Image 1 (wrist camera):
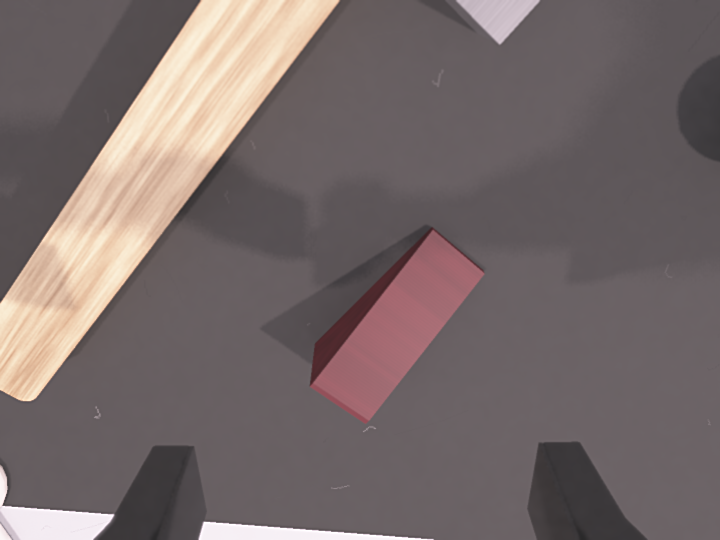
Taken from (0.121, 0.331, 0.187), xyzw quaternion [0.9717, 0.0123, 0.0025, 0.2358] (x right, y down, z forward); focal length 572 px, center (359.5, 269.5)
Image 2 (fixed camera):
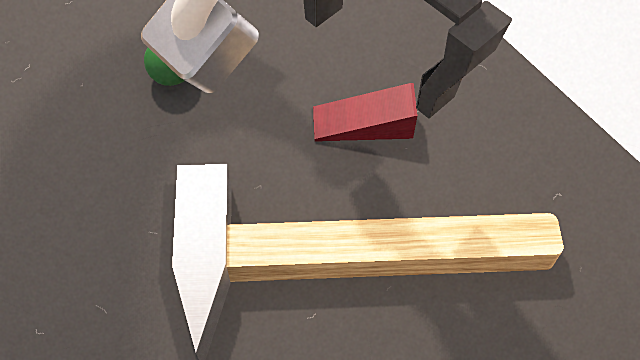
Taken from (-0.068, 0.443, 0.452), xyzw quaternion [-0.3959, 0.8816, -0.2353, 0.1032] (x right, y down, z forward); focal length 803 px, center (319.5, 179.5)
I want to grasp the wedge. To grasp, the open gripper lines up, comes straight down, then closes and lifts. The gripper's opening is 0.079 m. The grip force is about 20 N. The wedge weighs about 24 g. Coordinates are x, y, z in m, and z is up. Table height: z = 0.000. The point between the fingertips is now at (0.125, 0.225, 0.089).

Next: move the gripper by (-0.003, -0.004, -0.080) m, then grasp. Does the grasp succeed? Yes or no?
No
